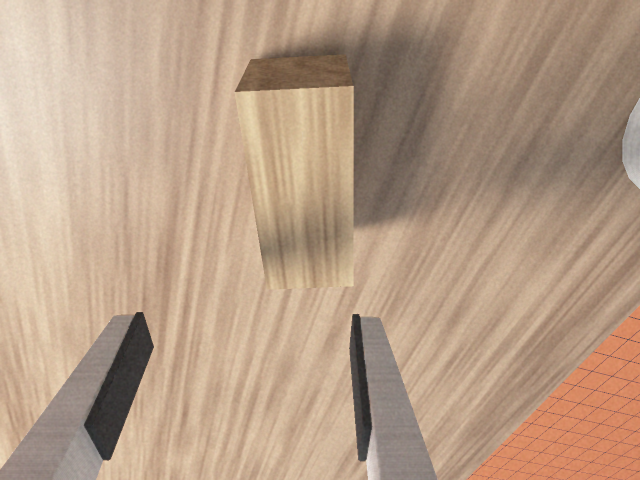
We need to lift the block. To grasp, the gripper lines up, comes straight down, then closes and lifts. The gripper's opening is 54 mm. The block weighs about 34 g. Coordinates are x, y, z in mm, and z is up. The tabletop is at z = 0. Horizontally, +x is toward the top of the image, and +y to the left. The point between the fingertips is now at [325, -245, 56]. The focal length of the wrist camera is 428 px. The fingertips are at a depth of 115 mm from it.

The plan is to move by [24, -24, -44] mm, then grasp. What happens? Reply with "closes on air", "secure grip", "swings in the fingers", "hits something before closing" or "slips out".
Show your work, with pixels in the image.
Open fingertips: [251, 171] and [419, 174]
Their height above the table: 12 mm
Way in: clear.
The fingers overlap it by 20 mm from their tips.
Width at the pads: 28 mm
Once gripped, the pads press on it head-on.
Weight: about 34 g
Center of mass: [304, 177], 1 mm horizontally from the middle of where it's gripped
The pads can hold that.
Answer: secure grip

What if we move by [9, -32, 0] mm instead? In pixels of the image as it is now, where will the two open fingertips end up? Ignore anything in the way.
[264, 305] and [473, 307]
